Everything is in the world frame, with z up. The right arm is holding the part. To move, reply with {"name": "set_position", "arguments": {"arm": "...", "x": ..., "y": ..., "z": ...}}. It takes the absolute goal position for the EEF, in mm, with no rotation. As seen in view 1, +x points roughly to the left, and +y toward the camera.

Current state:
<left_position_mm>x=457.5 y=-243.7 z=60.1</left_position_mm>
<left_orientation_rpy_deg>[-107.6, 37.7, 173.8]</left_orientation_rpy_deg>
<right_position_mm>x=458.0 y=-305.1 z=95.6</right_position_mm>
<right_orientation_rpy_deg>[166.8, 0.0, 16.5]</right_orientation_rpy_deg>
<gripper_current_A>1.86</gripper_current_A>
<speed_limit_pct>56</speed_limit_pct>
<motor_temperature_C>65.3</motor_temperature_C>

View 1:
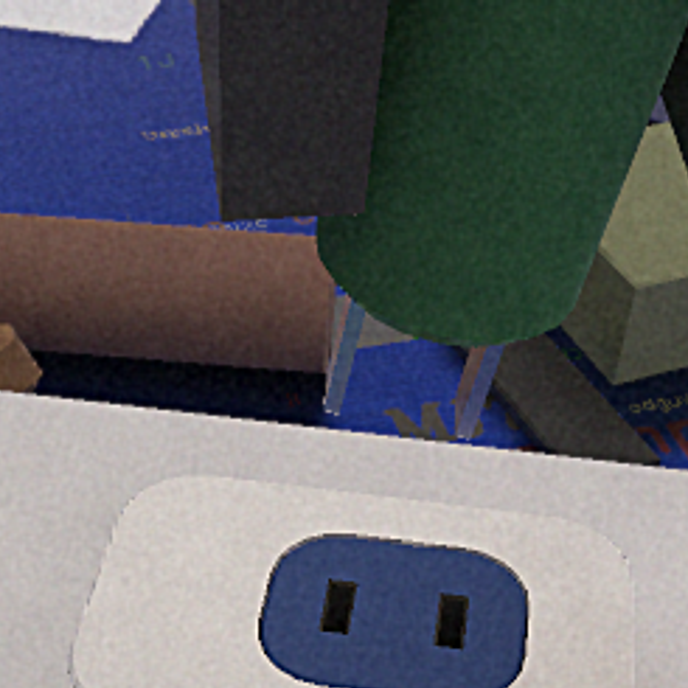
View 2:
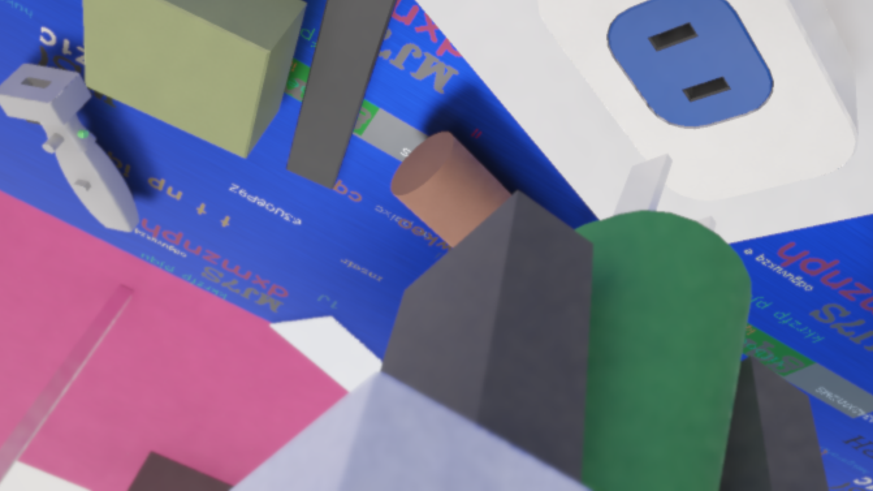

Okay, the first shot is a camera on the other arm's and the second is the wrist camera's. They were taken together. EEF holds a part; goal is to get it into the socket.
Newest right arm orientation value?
[166.8, 0.0, 16.5]

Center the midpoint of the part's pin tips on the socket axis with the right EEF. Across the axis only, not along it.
{"name": "set_position", "arguments": {"arm": "right", "x": 456.2, "y": -305.1, "z": 95.6}}
